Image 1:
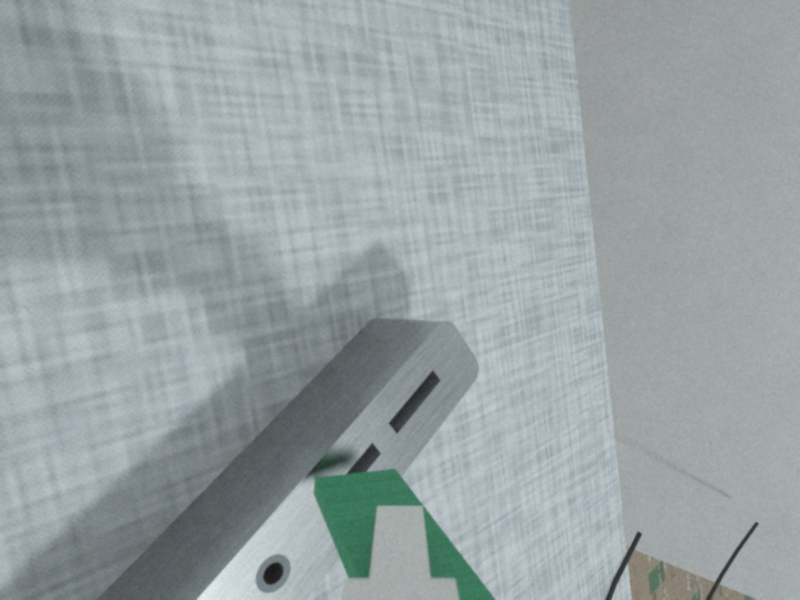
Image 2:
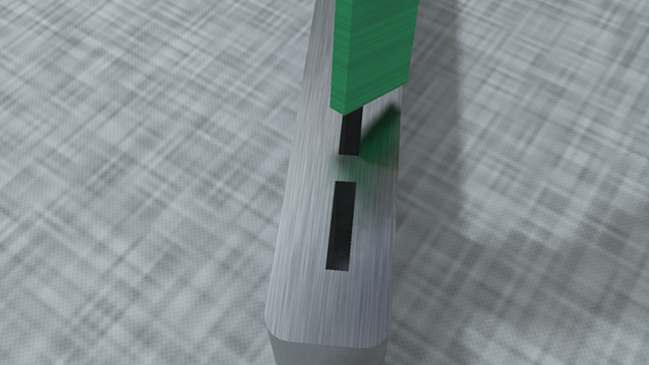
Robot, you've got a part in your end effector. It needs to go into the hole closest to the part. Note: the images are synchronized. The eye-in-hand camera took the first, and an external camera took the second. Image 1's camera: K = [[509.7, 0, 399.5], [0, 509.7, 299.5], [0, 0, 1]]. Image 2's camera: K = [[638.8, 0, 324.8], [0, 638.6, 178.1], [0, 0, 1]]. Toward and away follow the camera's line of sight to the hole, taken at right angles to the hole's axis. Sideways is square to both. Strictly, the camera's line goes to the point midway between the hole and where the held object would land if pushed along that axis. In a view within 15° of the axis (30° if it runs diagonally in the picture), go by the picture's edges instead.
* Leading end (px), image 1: (355, 480)
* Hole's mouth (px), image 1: (351, 478)
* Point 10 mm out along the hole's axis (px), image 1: (366, 487)
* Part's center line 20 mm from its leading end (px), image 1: (374, 513)
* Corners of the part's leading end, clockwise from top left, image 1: (314, 477), (395, 468), (393, 484), (313, 494)
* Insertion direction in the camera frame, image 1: [-0.60, 0.00, 0.80]
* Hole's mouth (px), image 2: (352, 118)
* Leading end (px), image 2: (369, 95)
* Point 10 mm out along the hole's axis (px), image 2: (352, 97)
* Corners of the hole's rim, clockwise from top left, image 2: (345, 83), (365, 84), (358, 156), (338, 154)
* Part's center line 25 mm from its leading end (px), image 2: (377, 17)
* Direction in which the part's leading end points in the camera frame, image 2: [-0.04, 0.78, 0.63]
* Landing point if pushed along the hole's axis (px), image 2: (368, 115)
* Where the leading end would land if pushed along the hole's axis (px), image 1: (340, 472)
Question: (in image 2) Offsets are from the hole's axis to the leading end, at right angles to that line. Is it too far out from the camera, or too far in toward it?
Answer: Too far out from the camera, 1.2 mm.
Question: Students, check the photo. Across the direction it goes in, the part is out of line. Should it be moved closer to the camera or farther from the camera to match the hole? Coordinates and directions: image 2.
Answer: Closer
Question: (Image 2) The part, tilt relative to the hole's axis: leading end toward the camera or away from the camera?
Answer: Toward
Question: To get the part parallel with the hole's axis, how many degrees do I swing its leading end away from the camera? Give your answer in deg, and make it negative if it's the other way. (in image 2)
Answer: 17
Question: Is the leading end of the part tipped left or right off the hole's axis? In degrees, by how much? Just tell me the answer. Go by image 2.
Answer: Left, 2°
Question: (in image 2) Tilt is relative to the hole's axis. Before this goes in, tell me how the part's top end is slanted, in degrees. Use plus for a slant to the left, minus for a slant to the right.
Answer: -2°
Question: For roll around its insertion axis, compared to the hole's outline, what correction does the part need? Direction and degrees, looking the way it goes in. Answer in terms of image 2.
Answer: Counterclockwise 40°
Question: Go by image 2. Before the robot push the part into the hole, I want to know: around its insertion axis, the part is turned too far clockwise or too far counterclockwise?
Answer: Too far clockwise
